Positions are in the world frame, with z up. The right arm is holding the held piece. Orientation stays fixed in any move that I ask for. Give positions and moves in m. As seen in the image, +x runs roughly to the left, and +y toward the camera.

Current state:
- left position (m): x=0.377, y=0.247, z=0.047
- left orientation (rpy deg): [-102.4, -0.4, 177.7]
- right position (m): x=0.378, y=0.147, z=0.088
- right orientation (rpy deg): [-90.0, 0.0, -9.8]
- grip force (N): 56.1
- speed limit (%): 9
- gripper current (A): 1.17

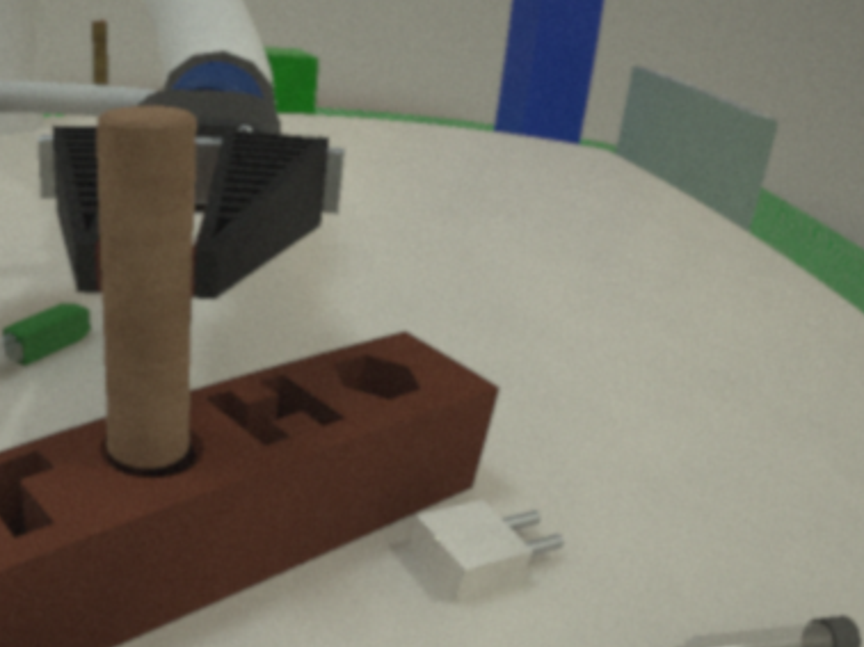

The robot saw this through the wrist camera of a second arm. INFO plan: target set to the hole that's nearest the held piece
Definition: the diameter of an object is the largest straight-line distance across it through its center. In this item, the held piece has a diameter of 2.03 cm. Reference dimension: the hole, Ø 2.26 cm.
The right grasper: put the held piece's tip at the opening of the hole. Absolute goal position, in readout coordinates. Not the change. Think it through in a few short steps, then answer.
Now at x=0.378, y=0.147, z=0.088
Move by x=-0.001, y=0.000, z=0.000
x: 0.378 - 0.001 = 0.377
y: 0.147 + 0.000 = 0.147
z: 0.088 + 0.000 = 0.088
=> x=0.377, y=0.147, z=0.088
